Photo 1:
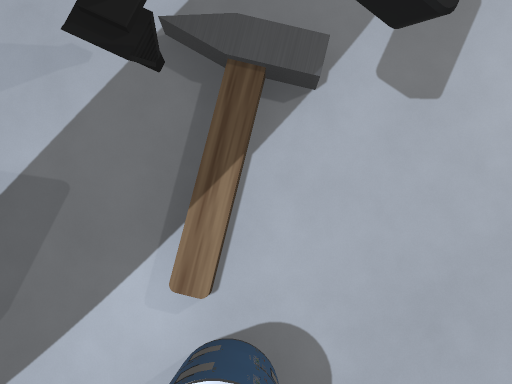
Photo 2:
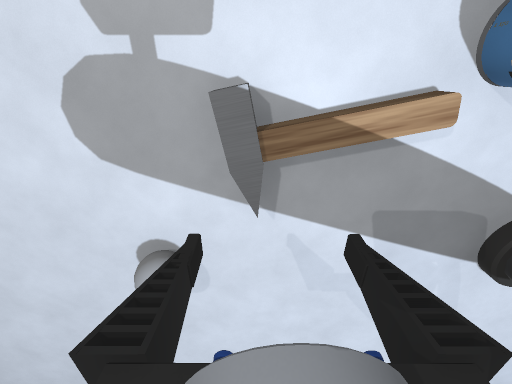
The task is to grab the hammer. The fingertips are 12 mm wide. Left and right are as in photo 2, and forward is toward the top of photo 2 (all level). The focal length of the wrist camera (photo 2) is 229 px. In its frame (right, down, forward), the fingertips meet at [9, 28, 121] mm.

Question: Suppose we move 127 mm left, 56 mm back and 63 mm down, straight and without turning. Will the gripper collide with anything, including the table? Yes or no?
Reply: No

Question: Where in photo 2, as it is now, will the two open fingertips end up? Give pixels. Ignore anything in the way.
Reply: [79, 247] and [165, 248]

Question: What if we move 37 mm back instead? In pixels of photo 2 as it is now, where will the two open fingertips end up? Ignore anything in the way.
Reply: [208, 292] and [334, 292]

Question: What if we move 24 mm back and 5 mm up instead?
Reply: [204, 284] and [340, 284]

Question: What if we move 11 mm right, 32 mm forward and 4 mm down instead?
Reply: [220, 186] and [377, 187]

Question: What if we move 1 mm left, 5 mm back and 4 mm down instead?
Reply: [202, 246] and [338, 246]

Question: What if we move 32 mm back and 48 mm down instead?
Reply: [219, 235] and [316, 235]

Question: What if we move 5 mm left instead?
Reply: [192, 244] and [335, 244]

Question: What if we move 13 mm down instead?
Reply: [206, 229] and [337, 229]

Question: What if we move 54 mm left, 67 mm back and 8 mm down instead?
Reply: [136, 312] and [246, 312]
